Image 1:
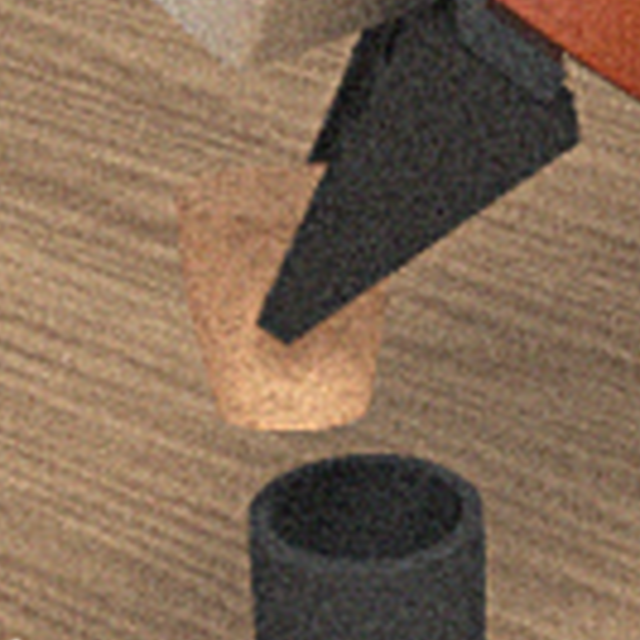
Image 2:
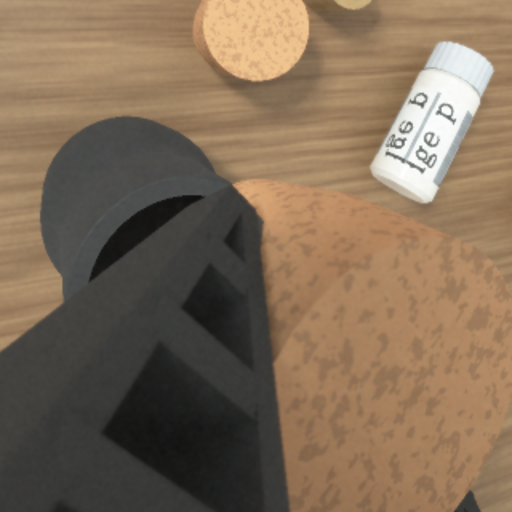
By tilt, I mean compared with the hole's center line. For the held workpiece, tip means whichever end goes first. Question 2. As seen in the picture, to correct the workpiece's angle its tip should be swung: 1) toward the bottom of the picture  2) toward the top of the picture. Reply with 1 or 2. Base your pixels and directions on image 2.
1
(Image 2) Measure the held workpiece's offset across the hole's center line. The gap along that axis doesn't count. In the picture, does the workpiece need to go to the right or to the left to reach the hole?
It needs to go to the left.
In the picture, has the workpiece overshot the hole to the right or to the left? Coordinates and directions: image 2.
It has overshot to the right.
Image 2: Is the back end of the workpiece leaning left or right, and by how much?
Right, 7°
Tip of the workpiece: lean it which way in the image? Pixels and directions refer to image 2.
Right
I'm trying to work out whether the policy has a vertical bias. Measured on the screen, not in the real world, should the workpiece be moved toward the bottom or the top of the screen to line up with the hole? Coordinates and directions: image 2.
Bottom
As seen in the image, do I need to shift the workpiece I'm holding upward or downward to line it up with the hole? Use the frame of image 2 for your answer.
downward
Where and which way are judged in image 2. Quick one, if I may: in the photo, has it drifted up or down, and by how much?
Up, 10.1 mm
